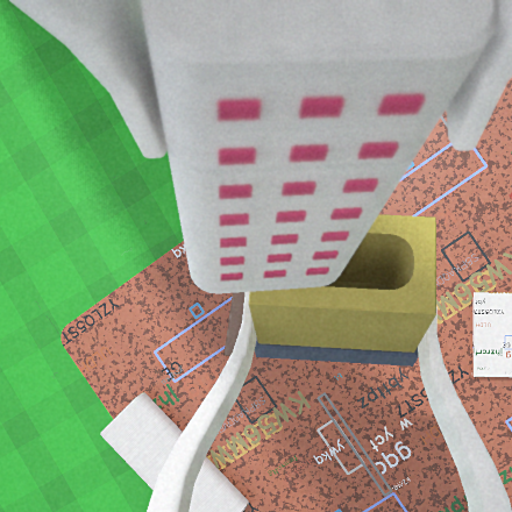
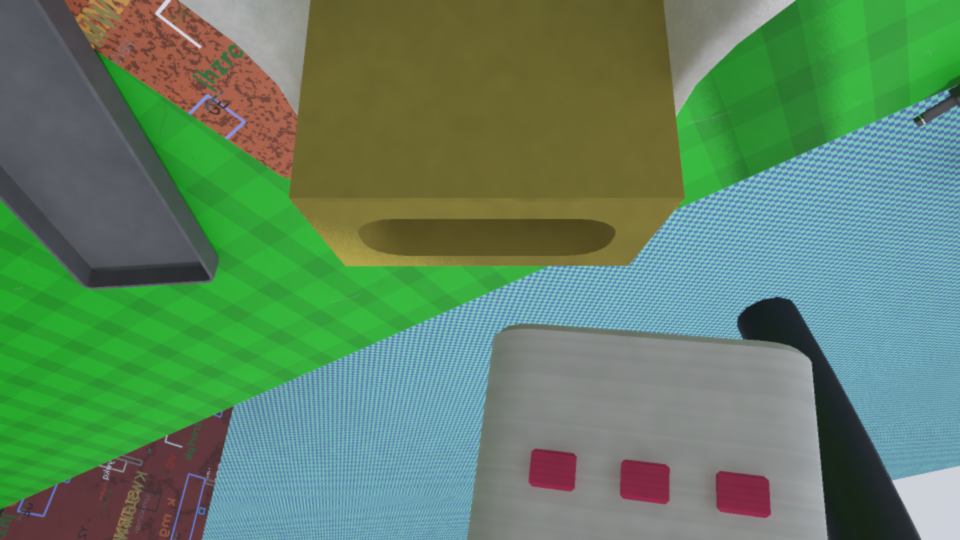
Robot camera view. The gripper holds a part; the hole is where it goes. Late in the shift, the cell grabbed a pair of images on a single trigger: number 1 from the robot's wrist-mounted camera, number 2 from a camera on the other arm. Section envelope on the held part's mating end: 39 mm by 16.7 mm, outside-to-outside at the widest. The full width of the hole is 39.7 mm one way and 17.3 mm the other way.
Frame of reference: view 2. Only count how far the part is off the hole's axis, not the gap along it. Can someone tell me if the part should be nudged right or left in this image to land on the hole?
It should be nudged left.

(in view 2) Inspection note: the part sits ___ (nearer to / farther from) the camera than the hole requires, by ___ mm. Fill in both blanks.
Nearer to, 6.7 mm

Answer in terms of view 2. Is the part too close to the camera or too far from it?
Too close

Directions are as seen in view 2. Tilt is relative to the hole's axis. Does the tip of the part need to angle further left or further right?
Further left

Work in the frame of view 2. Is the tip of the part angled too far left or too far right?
Too far right

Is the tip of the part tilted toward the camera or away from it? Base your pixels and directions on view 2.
away

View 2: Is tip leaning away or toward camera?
away

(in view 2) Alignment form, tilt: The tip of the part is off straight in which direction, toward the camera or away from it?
The tip is off straight by 7° away from the camera.
